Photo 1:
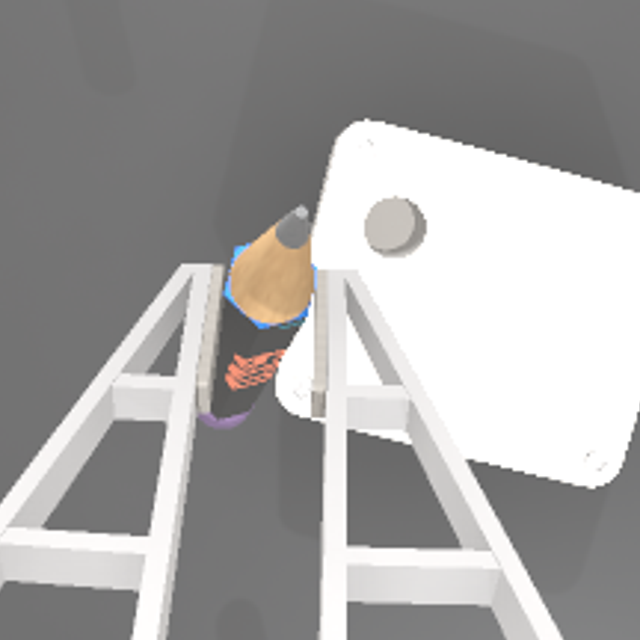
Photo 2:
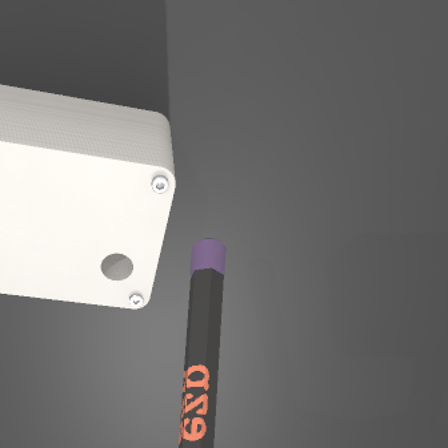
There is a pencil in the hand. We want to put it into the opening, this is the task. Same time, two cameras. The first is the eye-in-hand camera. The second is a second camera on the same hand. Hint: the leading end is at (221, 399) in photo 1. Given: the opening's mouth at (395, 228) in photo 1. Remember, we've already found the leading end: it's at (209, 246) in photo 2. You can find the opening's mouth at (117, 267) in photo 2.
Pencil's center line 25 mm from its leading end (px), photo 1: (232, 374)
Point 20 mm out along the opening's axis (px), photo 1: (403, 233)
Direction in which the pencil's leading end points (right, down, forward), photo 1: [-0.06, 0.25, 0.97]
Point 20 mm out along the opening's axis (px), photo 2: (117, 302)
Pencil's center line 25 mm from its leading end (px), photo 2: (204, 318)
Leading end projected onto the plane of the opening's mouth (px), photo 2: (201, 190)
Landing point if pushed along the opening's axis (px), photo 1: (232, 369)
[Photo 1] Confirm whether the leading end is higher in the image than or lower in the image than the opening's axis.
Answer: Lower
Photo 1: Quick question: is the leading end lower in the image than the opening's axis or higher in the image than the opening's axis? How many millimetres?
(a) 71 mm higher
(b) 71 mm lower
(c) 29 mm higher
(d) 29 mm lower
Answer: d
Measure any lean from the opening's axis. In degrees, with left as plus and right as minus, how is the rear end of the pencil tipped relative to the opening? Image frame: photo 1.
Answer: -8°
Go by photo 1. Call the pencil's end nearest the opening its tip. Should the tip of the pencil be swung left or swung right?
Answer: It should be swung right.
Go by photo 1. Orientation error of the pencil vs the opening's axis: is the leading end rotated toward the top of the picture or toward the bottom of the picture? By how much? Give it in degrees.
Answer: 20 deg down
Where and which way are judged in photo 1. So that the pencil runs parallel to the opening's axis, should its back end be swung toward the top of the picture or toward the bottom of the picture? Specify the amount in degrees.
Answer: 20 deg down
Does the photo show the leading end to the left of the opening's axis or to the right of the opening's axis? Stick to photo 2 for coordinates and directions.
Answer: Right
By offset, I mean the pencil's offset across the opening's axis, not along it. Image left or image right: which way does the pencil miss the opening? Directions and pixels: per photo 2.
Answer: Image right
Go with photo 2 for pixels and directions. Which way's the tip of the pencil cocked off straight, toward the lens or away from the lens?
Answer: Toward
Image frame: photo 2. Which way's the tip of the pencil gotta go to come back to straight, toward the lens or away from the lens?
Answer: Away
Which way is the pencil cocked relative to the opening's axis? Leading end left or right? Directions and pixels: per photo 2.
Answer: Right
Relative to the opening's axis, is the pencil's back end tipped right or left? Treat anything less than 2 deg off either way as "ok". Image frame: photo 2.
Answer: Left
